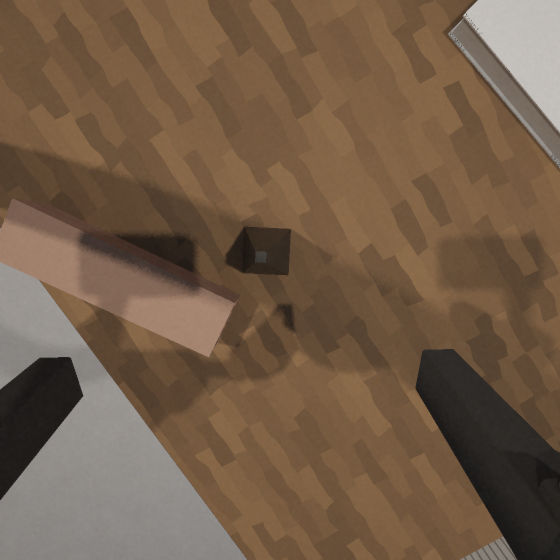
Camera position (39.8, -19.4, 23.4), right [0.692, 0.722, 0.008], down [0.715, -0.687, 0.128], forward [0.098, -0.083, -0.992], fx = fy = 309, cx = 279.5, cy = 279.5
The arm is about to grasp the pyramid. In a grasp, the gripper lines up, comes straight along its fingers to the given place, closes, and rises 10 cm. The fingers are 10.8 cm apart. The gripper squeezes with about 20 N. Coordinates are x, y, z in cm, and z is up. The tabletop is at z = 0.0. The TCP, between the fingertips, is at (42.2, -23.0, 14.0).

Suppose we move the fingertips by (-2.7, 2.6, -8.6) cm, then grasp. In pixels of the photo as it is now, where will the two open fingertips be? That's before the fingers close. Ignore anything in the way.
(167, 250) and (354, 246)

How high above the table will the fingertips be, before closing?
5.4 cm

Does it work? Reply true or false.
true
